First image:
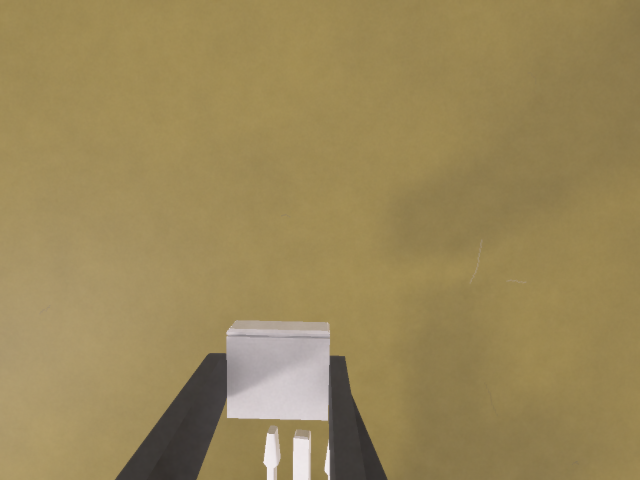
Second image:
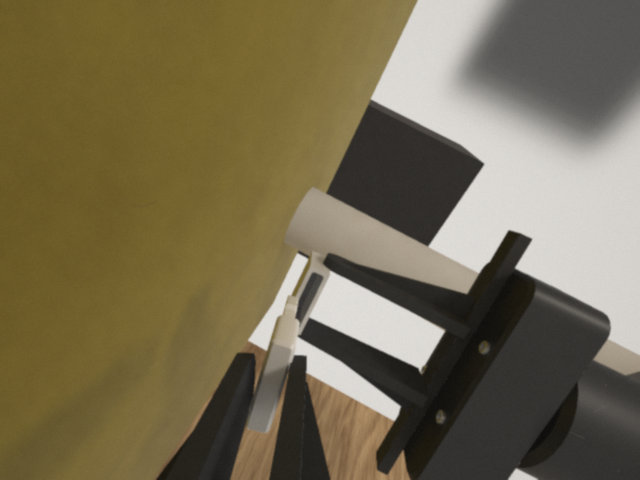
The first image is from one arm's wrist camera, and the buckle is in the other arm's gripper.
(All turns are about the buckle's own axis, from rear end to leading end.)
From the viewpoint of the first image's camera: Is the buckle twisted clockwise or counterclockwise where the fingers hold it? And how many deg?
counterclockwise, 15°
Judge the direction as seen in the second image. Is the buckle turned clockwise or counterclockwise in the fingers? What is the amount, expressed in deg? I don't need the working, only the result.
clockwise, 15°
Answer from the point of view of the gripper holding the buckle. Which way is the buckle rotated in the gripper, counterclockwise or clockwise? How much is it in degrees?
clockwise, 15°
